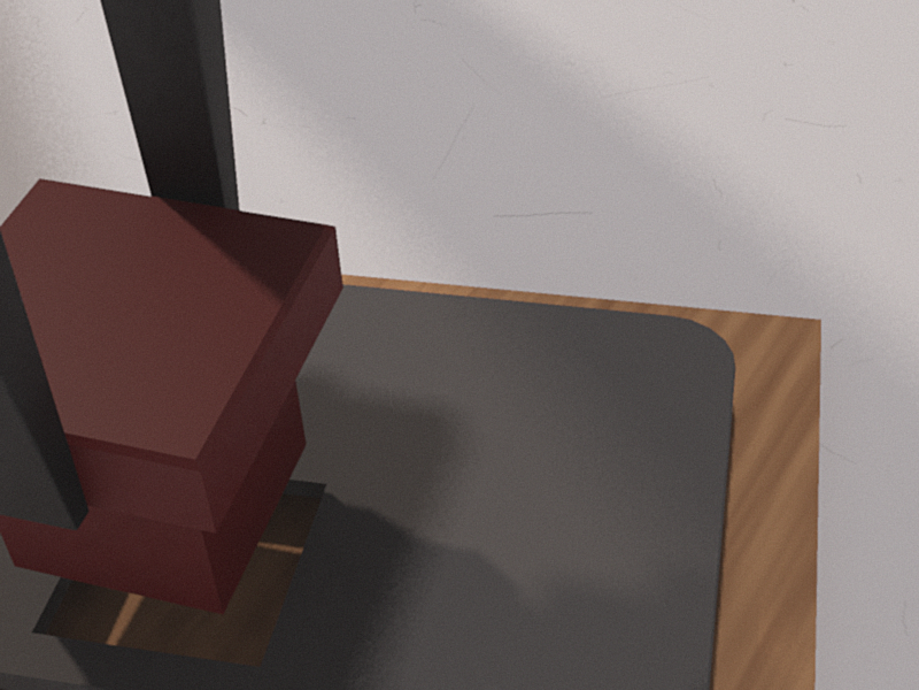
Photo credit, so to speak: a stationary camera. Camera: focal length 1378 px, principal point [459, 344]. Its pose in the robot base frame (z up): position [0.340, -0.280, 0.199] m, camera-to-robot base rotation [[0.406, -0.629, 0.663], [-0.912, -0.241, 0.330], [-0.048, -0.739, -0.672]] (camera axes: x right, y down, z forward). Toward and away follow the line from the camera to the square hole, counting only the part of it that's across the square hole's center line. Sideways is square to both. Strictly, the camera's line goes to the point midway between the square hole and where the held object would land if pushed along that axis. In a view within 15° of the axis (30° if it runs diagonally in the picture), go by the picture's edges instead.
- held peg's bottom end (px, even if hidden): [167, 507]
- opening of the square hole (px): [185, 555]
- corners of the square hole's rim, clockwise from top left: [121, 458], [326, 483], [260, 666], [31, 632]
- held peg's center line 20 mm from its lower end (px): [144, 426]
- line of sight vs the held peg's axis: 41°
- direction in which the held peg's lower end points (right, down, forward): [0.03, 0.72, 0.69]
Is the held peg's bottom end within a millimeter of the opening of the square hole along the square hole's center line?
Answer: no
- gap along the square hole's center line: 7 mm
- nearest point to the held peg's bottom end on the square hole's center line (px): [178, 529]
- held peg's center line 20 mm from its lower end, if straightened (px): [143, 424]
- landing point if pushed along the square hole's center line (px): [174, 533]
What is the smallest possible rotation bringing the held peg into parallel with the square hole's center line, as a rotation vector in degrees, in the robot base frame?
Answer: [-1, 1, 0]
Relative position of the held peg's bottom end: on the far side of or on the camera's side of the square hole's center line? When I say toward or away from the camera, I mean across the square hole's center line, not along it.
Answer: far side
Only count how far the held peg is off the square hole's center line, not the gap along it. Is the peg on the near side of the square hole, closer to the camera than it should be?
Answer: No
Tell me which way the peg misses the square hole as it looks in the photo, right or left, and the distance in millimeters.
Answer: Left, 1 millimeter
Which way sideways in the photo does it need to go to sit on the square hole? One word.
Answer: right
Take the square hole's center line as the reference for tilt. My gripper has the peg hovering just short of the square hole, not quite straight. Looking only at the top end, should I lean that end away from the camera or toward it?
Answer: Away from the camera.
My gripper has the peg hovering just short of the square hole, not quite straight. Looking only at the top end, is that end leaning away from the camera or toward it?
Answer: Toward the camera.
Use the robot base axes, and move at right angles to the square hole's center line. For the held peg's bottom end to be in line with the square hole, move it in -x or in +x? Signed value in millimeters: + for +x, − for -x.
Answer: -3
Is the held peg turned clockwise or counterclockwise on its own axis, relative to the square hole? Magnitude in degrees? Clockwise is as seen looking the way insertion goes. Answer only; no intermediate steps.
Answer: 5° clockwise
